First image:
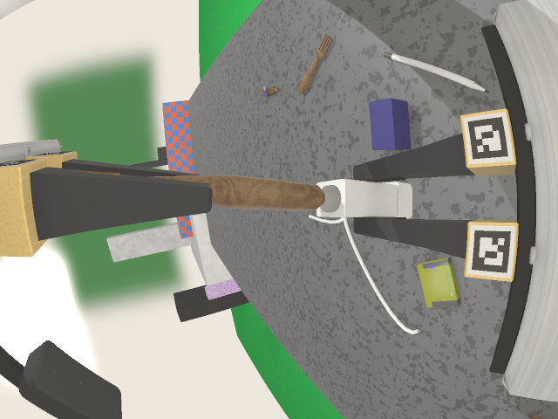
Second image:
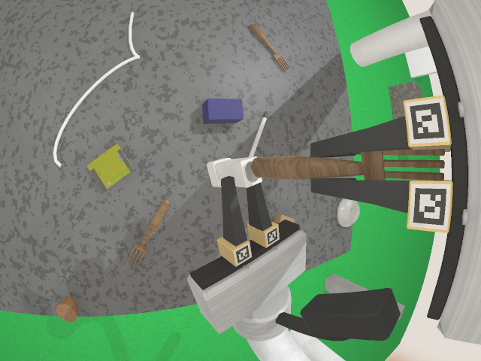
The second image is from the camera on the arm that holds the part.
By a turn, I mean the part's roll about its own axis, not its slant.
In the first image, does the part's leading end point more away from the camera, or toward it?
away
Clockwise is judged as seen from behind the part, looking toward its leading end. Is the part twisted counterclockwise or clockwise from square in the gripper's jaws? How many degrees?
27 deg counterclockwise
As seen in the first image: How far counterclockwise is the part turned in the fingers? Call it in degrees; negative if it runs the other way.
27
